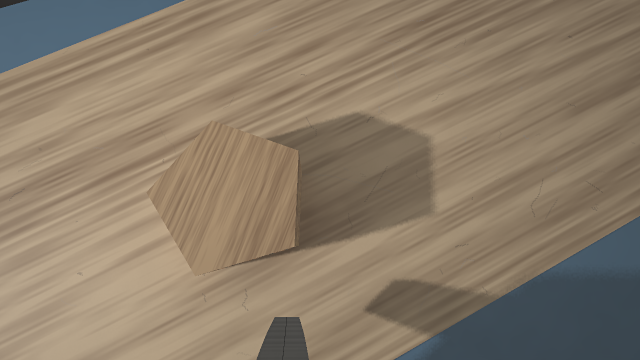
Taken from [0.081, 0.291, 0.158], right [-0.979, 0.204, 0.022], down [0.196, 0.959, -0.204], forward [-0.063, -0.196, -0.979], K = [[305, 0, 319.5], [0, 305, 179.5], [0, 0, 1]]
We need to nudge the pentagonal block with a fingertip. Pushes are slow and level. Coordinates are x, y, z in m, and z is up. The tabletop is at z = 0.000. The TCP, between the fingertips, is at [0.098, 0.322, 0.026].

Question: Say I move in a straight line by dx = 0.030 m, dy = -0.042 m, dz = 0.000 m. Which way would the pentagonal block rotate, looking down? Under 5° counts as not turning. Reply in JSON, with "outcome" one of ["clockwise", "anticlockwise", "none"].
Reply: {"outcome": "clockwise"}
